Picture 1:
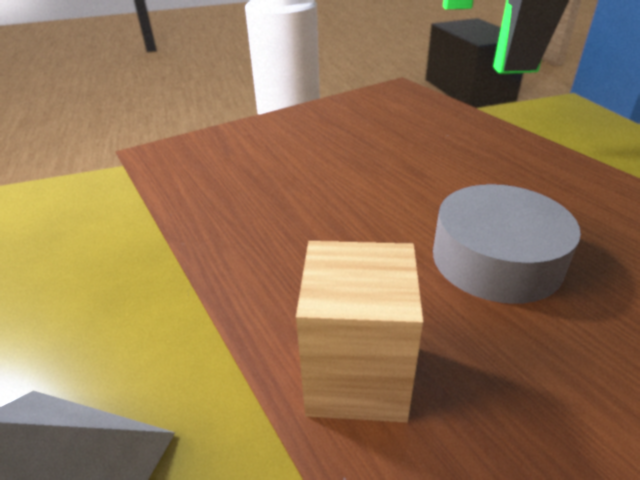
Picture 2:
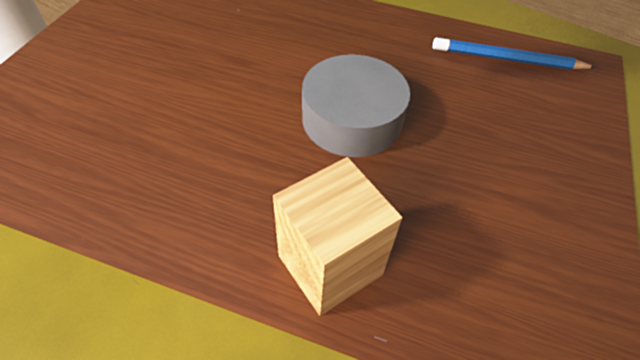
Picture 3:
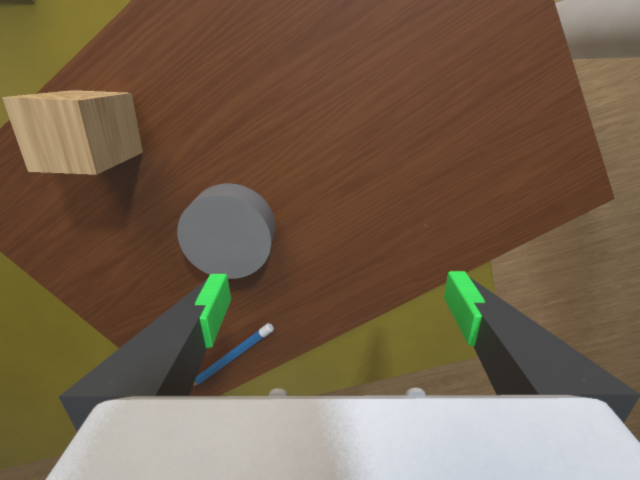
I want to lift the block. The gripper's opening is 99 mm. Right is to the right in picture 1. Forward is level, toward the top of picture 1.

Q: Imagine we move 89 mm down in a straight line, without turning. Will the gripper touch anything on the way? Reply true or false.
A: true
